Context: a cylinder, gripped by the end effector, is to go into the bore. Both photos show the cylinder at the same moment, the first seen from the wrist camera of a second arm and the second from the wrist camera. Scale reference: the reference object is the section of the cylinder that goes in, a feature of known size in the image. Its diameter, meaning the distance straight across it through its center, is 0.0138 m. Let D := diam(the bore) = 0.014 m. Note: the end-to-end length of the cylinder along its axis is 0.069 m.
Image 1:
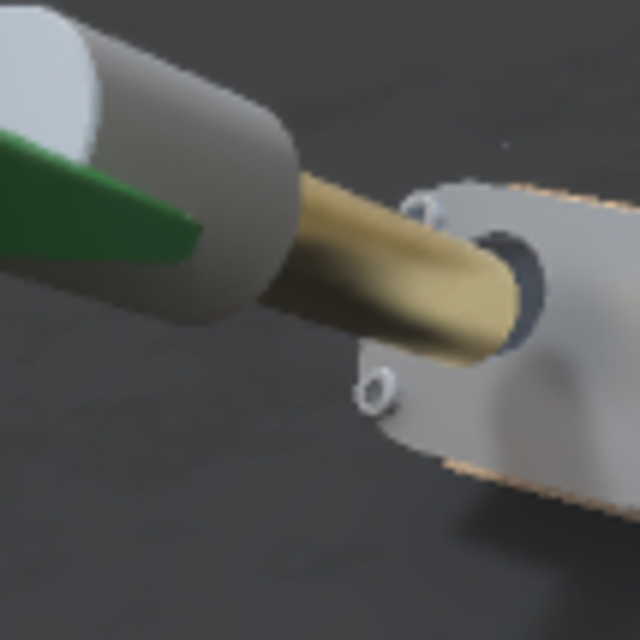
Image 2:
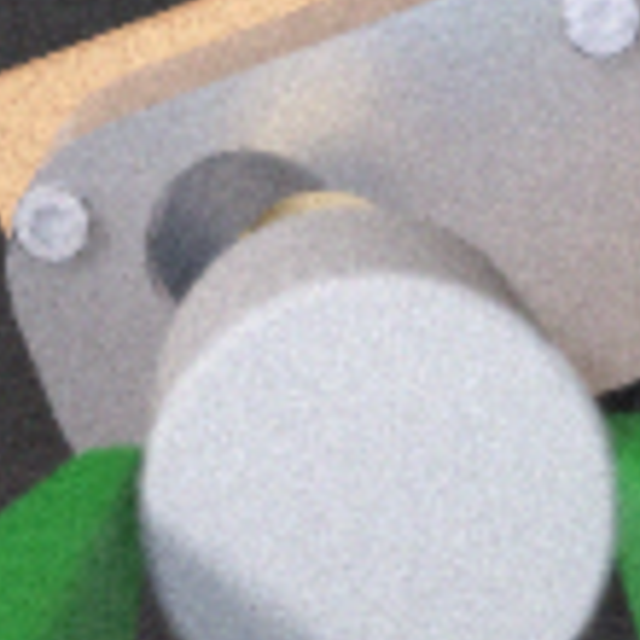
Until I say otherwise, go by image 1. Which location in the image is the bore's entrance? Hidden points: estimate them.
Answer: (492, 296)
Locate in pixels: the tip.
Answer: (465, 308)
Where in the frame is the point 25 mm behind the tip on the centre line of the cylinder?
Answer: (325, 255)
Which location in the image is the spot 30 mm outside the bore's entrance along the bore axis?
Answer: (315, 249)
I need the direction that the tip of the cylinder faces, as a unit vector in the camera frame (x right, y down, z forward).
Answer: [0.44, 0.16, 0.89]
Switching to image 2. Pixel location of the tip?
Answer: (323, 286)
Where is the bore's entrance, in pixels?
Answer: (246, 250)
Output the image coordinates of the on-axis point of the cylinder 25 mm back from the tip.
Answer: (339, 347)
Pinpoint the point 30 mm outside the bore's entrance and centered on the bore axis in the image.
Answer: (235, 353)
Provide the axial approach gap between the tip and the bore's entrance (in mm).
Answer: 10.6
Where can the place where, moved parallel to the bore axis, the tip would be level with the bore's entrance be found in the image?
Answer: (323, 252)
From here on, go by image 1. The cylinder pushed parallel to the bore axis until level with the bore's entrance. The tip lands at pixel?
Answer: (523, 322)
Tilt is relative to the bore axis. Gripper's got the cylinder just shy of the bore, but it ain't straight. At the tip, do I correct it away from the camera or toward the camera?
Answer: Toward
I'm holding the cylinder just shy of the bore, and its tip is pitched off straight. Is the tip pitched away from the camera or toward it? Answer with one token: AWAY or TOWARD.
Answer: AWAY
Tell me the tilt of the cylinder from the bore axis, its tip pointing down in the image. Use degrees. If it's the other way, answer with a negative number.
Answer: 4
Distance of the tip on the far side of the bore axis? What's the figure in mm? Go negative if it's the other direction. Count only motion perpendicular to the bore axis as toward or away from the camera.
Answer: -5.4
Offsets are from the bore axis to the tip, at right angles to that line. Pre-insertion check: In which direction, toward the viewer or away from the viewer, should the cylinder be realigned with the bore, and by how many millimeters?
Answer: Away from the viewer, 5.4 mm
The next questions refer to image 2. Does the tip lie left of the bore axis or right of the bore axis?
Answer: Right
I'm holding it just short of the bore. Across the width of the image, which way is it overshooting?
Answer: To the right.
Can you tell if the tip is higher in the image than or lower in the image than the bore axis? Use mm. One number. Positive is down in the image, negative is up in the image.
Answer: 0.2
